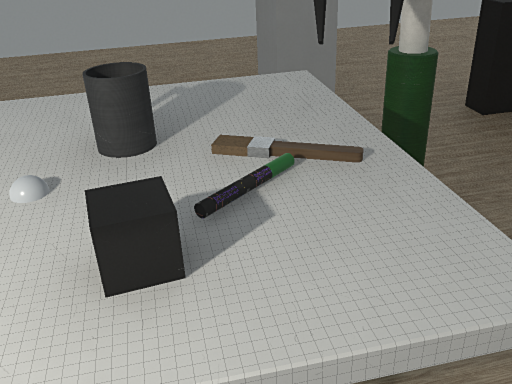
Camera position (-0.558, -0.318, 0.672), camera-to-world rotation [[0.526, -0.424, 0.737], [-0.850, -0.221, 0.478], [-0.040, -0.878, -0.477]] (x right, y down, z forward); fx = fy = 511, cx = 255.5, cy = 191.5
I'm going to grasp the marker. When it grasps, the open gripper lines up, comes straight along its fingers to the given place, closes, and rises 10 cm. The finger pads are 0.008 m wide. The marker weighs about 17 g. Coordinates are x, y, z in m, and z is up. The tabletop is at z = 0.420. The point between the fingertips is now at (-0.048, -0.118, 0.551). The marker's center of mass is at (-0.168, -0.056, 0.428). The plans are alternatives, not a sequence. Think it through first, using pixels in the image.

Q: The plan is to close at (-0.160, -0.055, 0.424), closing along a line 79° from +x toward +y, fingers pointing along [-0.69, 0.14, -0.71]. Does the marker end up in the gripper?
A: Open fingertips: (229, 174) and (275, 192)
Their height above the table: 0.004 m
Way in: clear.
The fingers overlap it by 0.021 m from their tips.
Width at the pads: 0.015 m
Once gripped, the pads press on it about 5° from head-on.
Weight: about 17 g
Center of mass: (248, 182)
The pads can hold that.
Answer: Yes

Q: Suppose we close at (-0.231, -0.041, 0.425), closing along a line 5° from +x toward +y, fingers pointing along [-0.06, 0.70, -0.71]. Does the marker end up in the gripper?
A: Open fingertips: (180, 226) and (218, 193)
Their height above the table: 0.005 m
Way in: a finger hits the marker at (232, 185).
Answer: No.
